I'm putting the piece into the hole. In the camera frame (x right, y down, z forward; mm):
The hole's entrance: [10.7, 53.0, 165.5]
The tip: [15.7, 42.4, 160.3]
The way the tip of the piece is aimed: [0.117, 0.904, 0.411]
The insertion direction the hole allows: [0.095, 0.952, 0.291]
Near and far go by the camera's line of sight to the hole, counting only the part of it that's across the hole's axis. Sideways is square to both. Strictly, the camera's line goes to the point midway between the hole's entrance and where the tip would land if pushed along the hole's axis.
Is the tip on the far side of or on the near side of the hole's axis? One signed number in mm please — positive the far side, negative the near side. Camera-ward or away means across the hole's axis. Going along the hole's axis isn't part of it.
-1.7
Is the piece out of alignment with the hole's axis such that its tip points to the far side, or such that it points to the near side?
Far side
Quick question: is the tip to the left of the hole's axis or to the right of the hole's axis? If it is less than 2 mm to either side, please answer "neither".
Right
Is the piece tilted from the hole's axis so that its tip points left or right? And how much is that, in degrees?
1° right
